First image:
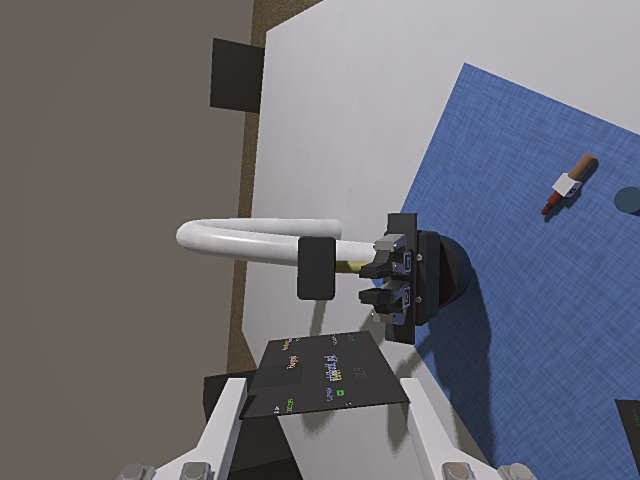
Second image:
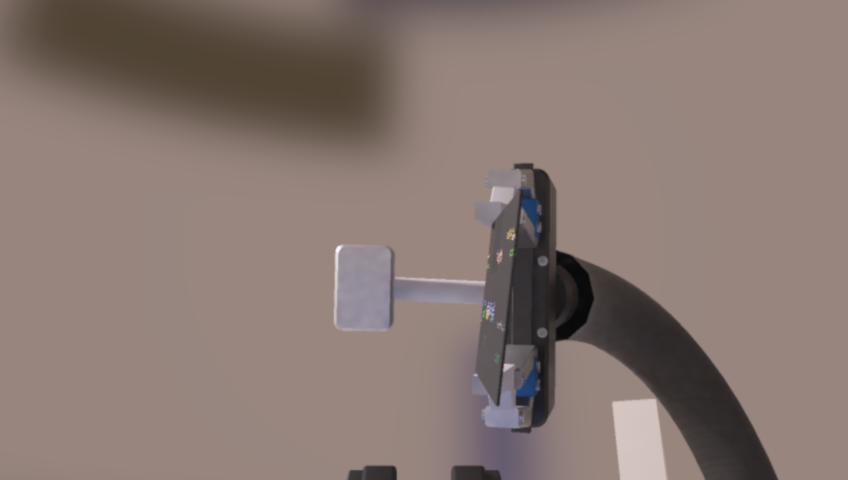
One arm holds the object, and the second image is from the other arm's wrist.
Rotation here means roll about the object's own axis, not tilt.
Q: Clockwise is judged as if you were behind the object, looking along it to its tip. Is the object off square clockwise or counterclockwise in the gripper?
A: counterclockwise
